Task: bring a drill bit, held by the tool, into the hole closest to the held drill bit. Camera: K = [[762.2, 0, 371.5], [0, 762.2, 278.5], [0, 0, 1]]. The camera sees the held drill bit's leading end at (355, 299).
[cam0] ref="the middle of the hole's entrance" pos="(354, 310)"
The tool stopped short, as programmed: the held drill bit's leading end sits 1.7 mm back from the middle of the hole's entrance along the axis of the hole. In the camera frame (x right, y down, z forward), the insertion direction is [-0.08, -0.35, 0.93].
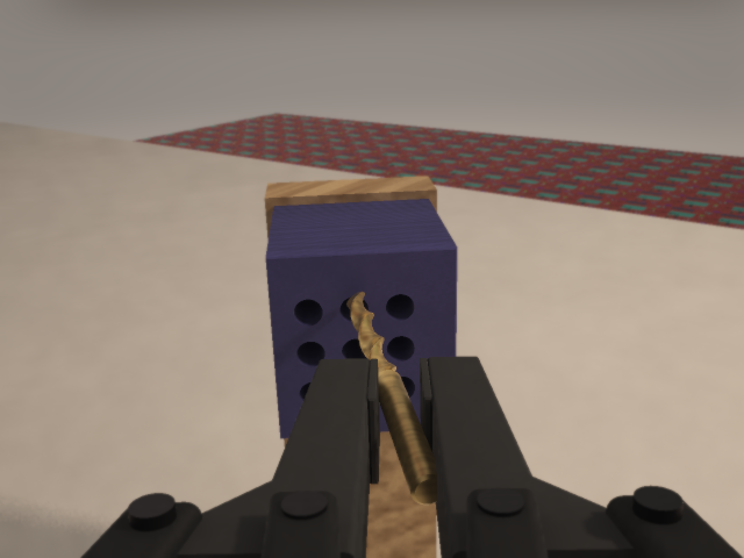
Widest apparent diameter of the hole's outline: 29 px
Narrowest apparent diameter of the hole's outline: 26 px
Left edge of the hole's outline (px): (340, 312)
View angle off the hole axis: 23 degrees
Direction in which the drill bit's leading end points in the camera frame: [-0.16, -0.34, 0.93]
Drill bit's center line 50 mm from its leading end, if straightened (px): (375, 424)
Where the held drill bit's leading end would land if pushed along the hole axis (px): (355, 296)

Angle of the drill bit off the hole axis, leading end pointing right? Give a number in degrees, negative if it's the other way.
-5

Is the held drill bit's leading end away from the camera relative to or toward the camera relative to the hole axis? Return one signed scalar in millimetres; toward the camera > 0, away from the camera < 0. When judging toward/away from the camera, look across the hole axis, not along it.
3.2

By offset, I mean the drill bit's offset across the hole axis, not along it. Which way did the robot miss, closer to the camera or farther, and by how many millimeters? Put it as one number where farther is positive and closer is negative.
-3.2 mm
